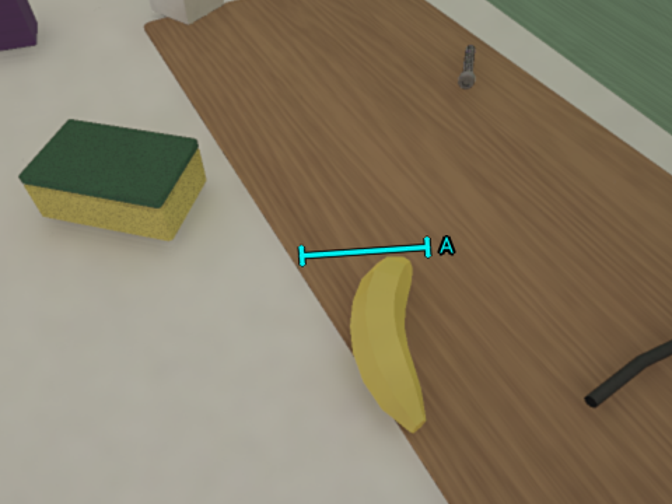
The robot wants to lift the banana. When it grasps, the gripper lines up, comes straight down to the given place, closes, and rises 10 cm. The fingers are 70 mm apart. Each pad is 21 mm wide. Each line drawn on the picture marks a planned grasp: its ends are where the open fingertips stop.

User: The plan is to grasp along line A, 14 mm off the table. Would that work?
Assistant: No
